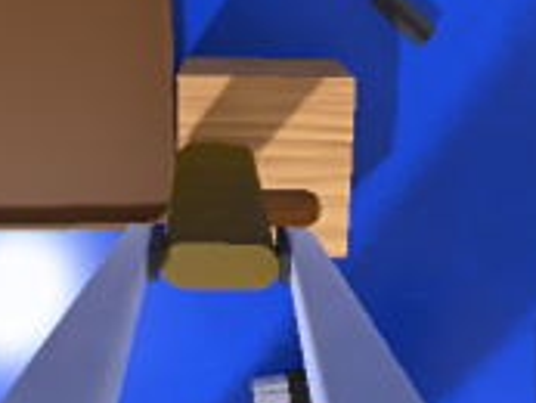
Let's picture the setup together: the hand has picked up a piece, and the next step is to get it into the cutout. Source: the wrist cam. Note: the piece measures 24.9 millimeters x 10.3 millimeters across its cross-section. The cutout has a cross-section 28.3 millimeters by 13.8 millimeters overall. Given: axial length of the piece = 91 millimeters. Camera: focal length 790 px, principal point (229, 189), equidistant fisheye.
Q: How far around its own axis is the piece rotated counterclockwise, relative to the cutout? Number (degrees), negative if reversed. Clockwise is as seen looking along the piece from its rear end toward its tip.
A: -1

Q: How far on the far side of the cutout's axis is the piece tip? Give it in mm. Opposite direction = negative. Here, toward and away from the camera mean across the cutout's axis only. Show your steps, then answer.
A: Tip at (215, 158), cutout at (279, 208)
Gap along the axis ≈ 7.2 mm
Pushed straight in, it lands at (215, 153)
Its miss has a component of 61.0 px toward the camera
Scale that way ≈ 2.91 px/mm
Offset = 61.0 / 2.91 = 21.0 mm
Final answer: -21.0

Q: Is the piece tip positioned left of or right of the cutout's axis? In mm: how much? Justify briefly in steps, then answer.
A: Tip at (215, 158), cutout at (279, 208)
Gap along the axis ≈ 7.2 mm
Pushed straight in, it lands at (215, 153)
Its miss has a component of 58.7 px left
Scale that way ≈ 3.03 px/mm
Offset = 58.7 / 3.03 = 19.4 mm
Final answer: left, 19.4 mm
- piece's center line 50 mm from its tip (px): (217, 207)
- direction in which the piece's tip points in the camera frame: [-0.03, -0.28, 0.96]
